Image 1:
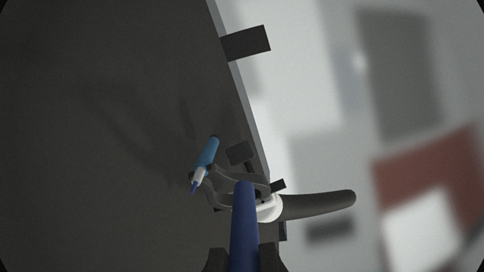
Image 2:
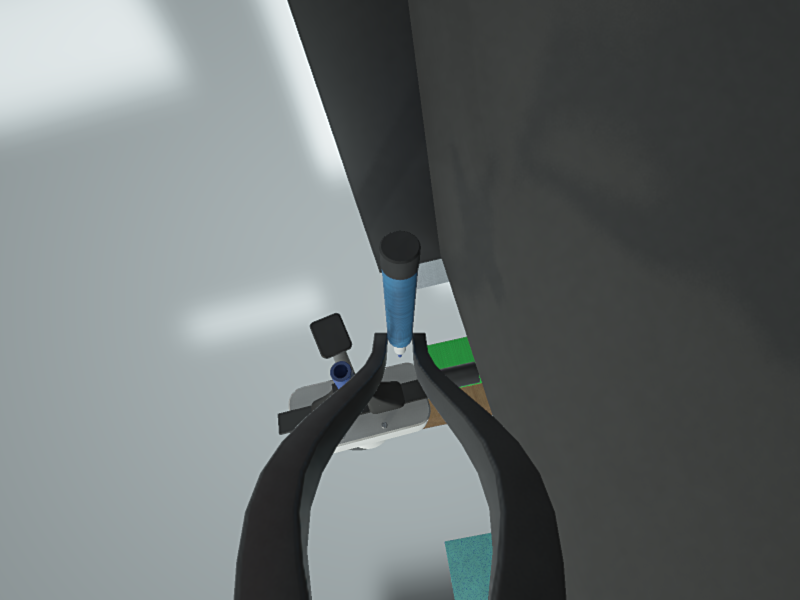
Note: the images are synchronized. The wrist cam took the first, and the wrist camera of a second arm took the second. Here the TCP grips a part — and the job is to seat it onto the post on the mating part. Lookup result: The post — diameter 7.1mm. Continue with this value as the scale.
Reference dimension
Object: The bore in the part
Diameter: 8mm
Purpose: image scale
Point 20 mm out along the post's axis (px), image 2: (399, 366)
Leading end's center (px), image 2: (340, 371)
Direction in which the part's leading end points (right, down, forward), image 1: [0.00, -0.32, 0.95]
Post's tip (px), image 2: (399, 355)
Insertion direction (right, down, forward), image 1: [0.01, -0.33, 0.94]
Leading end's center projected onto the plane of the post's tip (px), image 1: (243, 185)
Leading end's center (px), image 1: (243, 188)
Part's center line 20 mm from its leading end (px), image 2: (345, 380)
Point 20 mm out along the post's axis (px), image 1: (182, 214)
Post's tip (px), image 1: (191, 192)
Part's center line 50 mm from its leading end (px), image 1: (244, 264)
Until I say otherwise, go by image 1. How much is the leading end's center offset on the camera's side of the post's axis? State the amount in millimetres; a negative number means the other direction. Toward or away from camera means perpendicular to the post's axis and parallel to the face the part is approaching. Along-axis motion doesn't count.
+15
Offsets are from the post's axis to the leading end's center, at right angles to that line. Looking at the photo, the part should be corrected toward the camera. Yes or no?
No
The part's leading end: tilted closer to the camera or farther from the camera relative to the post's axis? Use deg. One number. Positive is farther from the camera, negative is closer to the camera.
+1
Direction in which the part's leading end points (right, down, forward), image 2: [0.01, -0.47, -0.88]
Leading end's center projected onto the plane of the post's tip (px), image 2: (339, 370)
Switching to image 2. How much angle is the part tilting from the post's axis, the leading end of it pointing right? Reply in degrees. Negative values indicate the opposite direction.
+1
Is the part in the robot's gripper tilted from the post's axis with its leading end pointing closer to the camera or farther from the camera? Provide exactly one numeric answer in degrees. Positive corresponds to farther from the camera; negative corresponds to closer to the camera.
-1
